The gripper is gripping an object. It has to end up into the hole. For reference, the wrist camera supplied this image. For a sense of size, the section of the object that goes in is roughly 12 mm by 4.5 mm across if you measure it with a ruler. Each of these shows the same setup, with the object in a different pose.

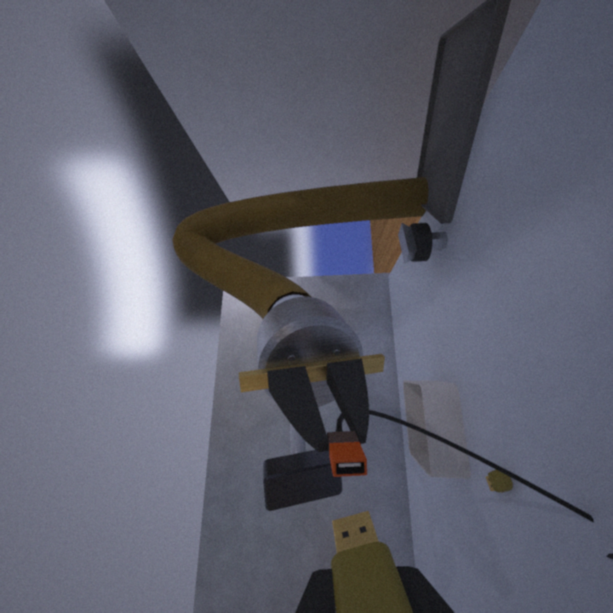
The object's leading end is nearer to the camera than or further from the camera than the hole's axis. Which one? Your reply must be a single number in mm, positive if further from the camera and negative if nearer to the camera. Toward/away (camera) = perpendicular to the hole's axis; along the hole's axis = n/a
-5.0

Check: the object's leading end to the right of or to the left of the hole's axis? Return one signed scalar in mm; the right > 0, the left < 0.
-4.6

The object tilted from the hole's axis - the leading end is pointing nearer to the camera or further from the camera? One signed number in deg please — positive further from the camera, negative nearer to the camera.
0

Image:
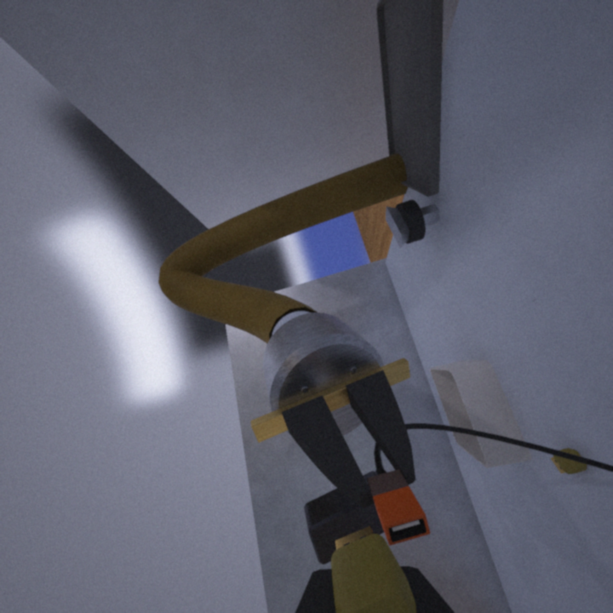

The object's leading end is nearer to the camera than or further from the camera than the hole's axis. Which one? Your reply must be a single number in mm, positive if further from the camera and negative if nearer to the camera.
-9.5

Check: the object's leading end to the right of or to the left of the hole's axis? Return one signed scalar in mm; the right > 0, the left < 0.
-17.5

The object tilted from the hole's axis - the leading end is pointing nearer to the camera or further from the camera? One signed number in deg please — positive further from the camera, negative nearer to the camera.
24

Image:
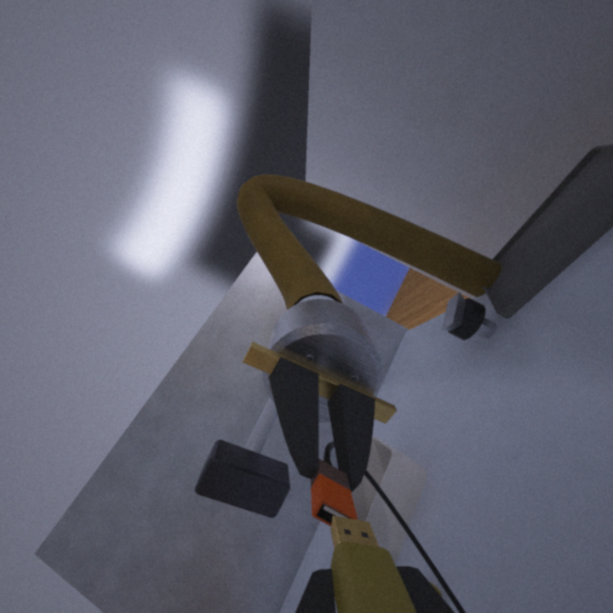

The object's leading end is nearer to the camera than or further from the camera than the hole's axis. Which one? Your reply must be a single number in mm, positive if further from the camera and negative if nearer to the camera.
-5.4

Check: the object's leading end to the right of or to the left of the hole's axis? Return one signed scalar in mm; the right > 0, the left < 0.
4.5

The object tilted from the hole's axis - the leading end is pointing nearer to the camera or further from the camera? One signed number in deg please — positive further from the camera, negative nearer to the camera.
4

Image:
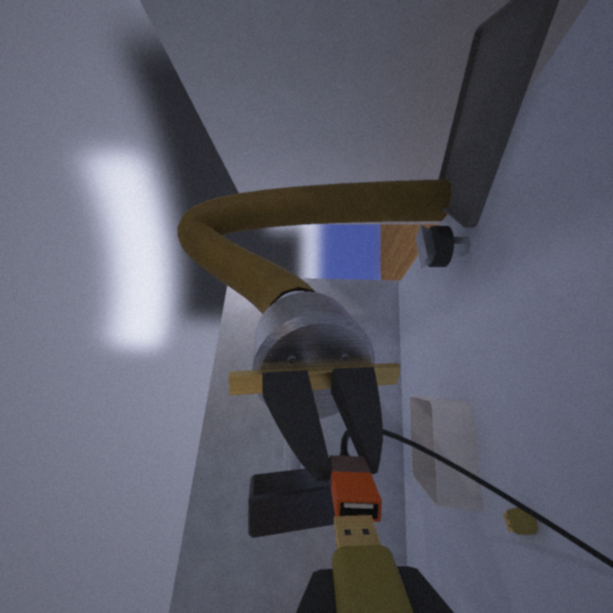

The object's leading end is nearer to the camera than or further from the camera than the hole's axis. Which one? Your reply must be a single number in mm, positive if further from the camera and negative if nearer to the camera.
0.3

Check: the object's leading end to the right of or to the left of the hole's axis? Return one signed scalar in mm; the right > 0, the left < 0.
-2.9

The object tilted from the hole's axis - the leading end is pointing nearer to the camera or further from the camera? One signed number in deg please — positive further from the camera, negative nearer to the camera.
0

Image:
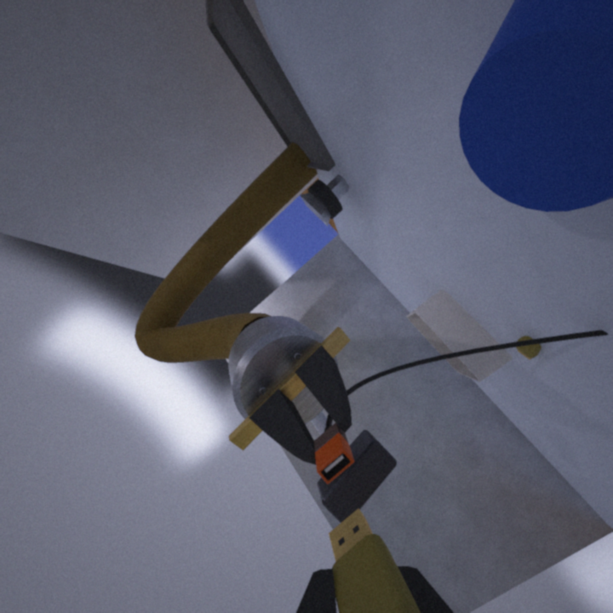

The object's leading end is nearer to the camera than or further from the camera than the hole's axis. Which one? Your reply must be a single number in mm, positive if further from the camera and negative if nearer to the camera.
1.7

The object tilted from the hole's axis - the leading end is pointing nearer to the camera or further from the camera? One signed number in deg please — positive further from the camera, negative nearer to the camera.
4

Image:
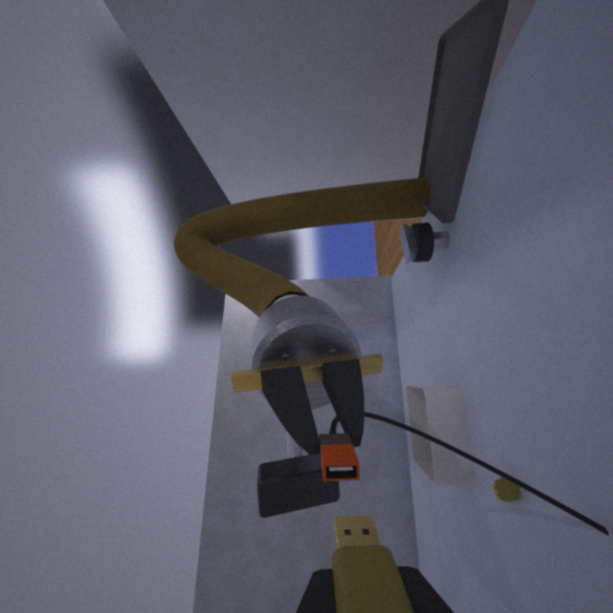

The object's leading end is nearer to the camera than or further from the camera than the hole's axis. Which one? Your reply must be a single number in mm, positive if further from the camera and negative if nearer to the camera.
0.0

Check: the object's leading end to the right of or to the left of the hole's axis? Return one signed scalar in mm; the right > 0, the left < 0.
0.0

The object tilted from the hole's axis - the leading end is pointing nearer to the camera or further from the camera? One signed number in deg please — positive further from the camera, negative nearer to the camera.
0

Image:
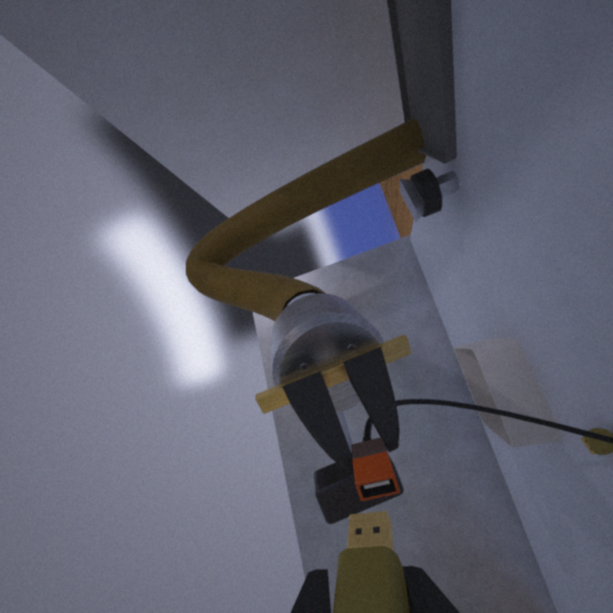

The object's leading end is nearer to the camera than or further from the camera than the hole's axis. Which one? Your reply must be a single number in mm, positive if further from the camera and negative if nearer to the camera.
-3.1

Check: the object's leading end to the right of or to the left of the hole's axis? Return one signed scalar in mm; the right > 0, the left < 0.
-4.5

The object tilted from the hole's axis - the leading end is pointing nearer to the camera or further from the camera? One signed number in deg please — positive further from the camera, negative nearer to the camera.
-3

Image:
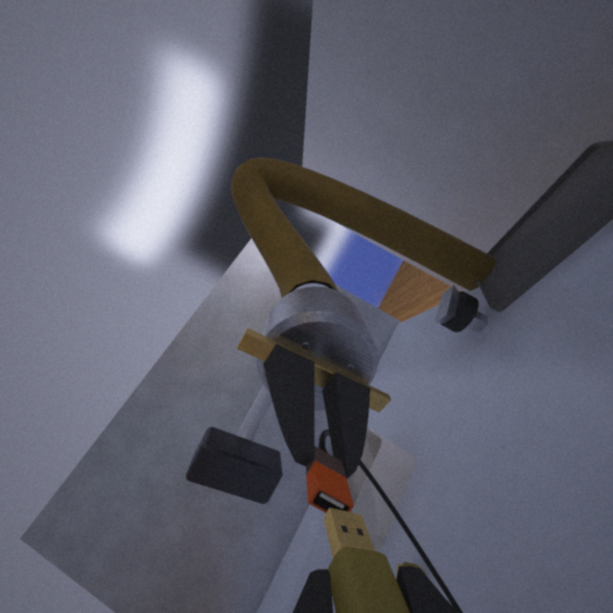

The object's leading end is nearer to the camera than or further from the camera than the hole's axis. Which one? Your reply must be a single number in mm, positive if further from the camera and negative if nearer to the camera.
-4.0

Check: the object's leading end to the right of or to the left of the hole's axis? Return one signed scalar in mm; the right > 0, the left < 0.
3.1

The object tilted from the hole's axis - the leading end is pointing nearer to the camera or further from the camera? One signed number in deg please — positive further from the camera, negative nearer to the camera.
-11
